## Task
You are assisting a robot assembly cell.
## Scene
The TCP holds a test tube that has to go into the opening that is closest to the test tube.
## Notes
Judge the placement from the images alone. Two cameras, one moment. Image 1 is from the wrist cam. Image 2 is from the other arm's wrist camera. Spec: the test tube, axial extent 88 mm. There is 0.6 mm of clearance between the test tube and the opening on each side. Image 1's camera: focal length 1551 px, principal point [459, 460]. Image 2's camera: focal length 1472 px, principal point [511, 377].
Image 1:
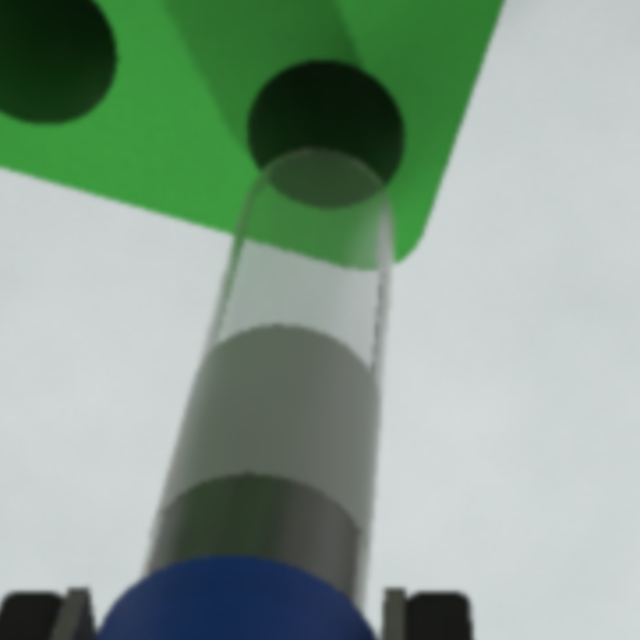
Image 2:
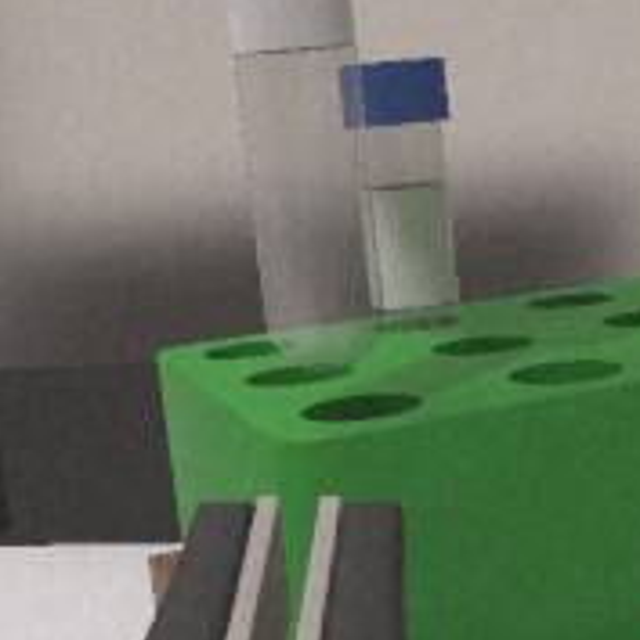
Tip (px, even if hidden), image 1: [323, 195]
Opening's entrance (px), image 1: [326, 136]
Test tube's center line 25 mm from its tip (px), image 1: [304, 304]
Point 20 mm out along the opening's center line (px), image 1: [311, 213]
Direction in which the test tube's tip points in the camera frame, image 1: [0.00, -0.56, 0.83]
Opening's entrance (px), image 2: [361, 407]
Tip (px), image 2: [331, 368]
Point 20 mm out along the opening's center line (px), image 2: [345, 268]
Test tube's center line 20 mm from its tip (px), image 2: [315, 226]
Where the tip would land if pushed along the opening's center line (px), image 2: [336, 413]
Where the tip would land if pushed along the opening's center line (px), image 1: [327, 171]

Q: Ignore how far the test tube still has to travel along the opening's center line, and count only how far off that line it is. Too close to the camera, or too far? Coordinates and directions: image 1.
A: Too far.
